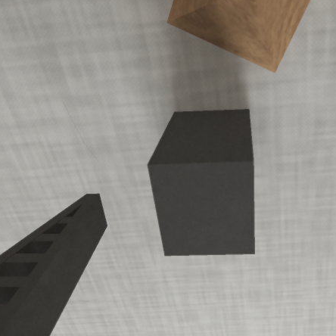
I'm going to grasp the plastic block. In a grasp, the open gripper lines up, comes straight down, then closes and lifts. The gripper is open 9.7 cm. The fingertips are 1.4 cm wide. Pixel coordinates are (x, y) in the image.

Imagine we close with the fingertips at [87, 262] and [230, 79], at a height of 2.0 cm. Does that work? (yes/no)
no
